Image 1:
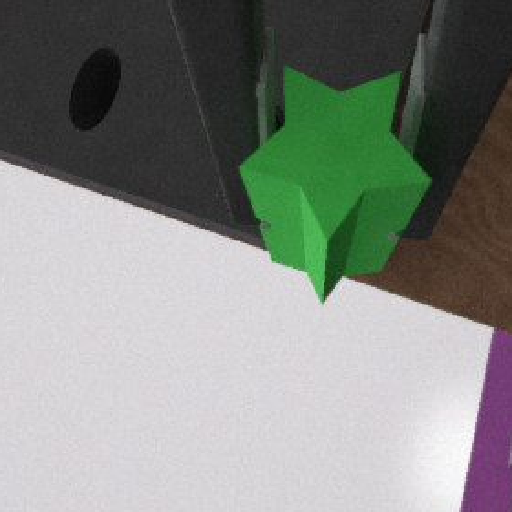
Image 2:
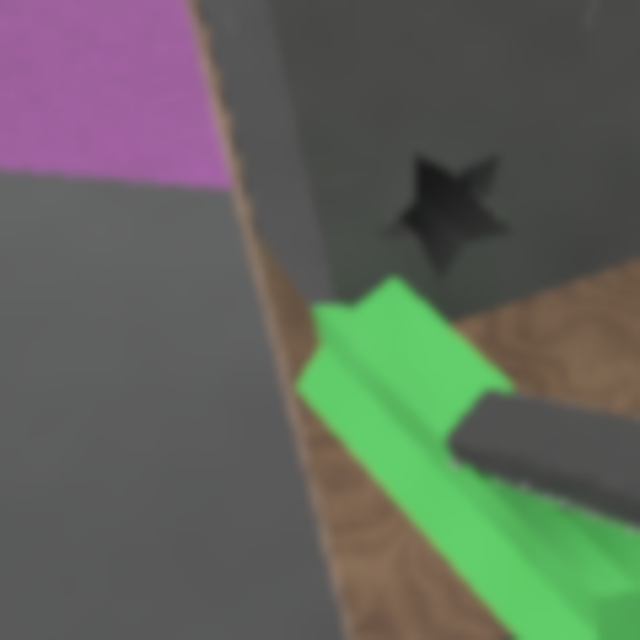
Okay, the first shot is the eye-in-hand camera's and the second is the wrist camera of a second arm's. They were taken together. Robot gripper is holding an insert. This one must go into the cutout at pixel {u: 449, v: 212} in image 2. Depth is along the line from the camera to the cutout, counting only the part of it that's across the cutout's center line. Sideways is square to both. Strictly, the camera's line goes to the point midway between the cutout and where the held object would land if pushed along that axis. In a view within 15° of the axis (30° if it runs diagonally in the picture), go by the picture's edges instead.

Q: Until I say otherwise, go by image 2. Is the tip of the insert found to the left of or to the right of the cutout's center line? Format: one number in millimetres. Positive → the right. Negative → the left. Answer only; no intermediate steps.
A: -26
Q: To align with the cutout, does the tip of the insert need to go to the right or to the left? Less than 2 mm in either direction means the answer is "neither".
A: Right
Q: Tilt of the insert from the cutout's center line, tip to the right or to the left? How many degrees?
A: Left, 4.7°
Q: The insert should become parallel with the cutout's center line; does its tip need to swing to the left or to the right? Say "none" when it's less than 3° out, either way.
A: Right
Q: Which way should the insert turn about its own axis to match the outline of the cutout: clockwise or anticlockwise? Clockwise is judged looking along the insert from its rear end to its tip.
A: Clockwise
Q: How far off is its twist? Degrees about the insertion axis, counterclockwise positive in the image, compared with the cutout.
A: +14.0
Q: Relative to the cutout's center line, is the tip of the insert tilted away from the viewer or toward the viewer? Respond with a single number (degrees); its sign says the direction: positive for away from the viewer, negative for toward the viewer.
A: -4.3
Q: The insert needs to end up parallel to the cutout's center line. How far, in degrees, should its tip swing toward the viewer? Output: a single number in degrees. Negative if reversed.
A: -4.3
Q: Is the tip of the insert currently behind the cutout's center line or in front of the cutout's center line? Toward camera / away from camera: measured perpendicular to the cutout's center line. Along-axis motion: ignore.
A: Behind
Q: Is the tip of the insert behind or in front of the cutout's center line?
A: Behind
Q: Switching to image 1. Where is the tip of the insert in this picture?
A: (326, 249)
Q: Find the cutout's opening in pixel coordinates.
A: (283, 146)
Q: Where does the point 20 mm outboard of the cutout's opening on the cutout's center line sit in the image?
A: (273, 128)
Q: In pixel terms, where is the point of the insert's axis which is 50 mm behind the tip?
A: (330, 204)
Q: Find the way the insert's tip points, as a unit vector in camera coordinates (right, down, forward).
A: [0.16, 0.20, 0.97]
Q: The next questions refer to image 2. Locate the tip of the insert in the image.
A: (360, 344)
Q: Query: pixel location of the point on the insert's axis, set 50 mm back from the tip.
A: (505, 492)
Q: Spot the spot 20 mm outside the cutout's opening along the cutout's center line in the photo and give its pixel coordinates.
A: (496, 261)
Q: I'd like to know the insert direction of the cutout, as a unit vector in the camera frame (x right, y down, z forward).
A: [-0.44, -0.48, 0.76]
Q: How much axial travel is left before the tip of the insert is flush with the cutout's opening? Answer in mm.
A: 2 mm
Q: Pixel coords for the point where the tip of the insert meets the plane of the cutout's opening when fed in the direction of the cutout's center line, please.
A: (356, 338)
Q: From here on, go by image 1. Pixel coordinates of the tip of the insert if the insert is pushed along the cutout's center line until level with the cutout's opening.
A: (327, 250)
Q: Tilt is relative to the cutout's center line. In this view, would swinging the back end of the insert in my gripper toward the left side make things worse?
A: No
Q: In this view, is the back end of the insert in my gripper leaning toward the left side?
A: No
